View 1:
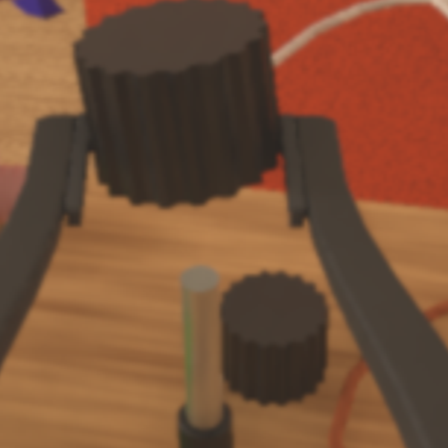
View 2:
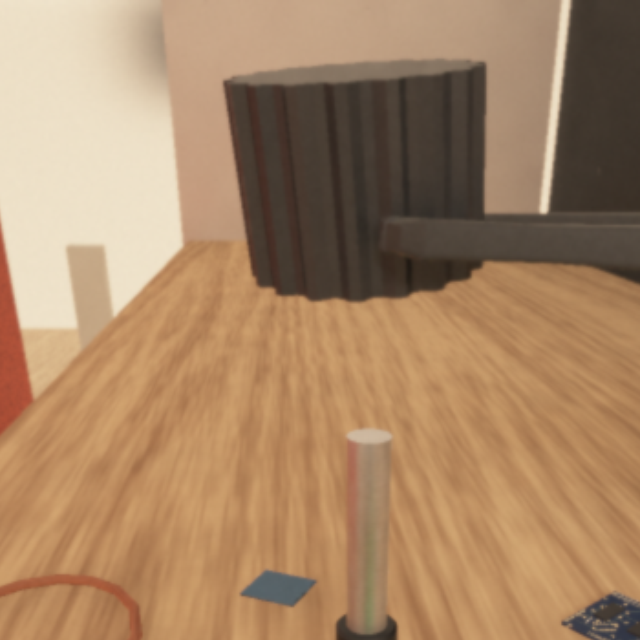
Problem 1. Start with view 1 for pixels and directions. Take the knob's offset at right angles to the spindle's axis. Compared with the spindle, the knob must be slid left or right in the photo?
Right

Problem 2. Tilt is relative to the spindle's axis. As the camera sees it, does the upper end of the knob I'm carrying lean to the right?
No

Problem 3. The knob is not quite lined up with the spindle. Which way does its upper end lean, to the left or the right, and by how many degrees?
To the left, 6°

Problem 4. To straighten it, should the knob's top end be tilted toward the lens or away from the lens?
Toward the lens, 7 degrees.

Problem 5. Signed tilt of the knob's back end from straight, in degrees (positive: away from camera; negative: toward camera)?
+7°

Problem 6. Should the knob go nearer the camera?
Yes

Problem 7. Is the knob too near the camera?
No
